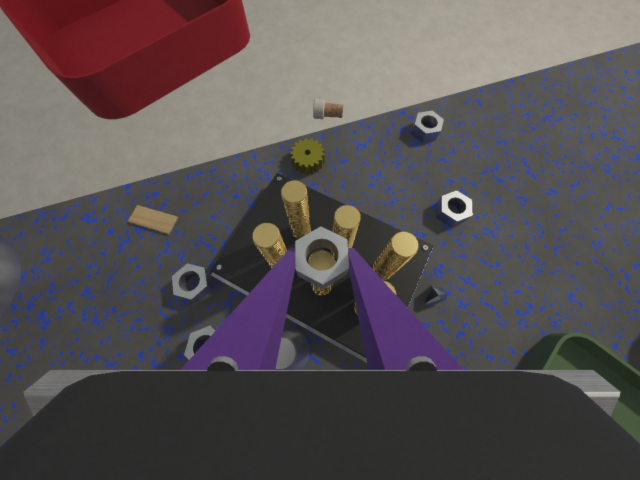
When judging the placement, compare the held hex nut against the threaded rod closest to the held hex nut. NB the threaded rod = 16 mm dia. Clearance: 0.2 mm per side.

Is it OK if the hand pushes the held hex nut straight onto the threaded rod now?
Yes. It's lined up and straight, so guide it straight on.
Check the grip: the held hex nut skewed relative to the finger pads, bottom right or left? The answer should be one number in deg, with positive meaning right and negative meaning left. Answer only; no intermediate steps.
0
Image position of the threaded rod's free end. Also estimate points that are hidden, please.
(321, 263)
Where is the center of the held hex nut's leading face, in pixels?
(321, 261)
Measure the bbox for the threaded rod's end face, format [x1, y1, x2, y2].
[308, 251, 334, 276]
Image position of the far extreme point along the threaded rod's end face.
(321, 251)
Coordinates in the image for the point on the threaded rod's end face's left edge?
(308, 263)
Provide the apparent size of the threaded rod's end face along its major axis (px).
26 px
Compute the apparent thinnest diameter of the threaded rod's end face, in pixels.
25 px
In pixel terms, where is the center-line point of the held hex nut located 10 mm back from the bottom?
(321, 256)
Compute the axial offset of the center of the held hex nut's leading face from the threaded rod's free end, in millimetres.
3.4 mm
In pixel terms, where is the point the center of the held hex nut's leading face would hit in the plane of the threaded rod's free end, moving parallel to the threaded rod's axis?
(321, 263)
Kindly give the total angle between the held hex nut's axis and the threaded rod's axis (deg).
0°
